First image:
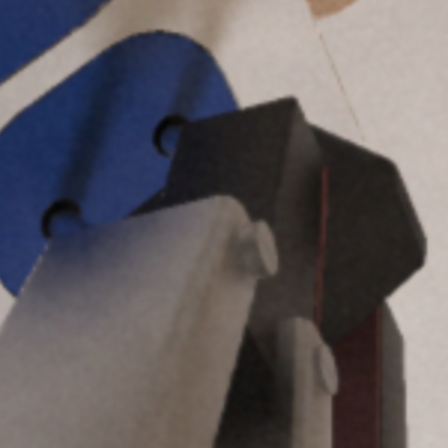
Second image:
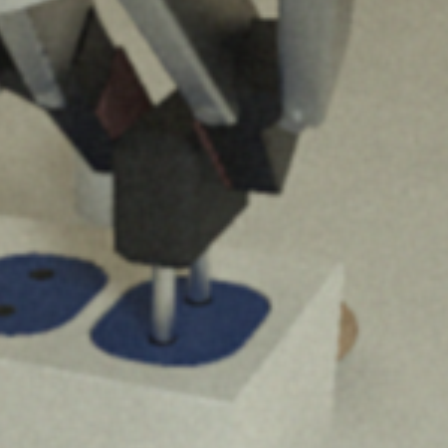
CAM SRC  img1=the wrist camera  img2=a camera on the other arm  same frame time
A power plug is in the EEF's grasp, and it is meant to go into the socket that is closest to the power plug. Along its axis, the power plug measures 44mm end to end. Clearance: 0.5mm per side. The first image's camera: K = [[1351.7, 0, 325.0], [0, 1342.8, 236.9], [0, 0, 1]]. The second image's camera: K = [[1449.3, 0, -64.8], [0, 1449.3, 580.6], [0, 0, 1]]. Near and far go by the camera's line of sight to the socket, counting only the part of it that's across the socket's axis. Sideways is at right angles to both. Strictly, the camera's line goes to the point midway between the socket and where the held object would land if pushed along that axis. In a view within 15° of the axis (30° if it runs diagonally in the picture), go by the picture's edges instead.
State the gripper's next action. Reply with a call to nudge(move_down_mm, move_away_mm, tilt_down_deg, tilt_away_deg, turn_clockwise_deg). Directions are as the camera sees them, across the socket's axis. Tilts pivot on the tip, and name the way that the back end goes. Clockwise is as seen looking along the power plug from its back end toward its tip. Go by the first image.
nudge(-0.3, -0.2, 0, 0, 0)
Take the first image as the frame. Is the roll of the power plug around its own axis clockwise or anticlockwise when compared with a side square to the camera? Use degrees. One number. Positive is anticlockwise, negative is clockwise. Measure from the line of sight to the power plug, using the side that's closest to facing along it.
-24
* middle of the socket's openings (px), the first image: (117, 177)
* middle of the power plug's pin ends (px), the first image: (118, 180)
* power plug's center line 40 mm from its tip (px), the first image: (299, 289)
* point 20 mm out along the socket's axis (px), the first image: (200, 227)
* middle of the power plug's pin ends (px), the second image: (181, 318)
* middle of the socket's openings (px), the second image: (180, 318)
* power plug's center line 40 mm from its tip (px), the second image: (183, 129)
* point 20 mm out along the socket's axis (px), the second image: (181, 228)
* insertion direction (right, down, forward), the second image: [0.09, 0.80, 0.60]
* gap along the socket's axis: 0.2 mm
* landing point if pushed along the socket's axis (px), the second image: (181, 319)
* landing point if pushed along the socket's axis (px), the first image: (117, 179)
